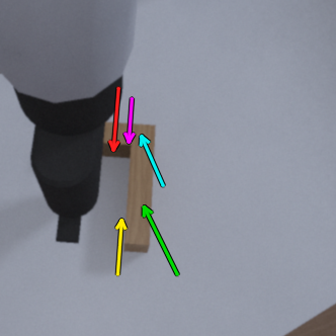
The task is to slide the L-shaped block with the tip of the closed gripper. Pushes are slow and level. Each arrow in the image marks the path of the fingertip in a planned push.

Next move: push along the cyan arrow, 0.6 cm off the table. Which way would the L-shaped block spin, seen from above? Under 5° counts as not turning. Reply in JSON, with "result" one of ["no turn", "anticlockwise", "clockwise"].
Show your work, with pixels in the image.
The push goes from (163, 185) to (141, 136).
In the image, it goes mostly up.
The center of mass is at (126, 170). Projected to the push's height, it's at (125, 174).
The push's line passes right of the center of mass.
Pushing up, right of the center of mass, turns it counterclockwise.
Answer: {"result": "anticlockwise"}
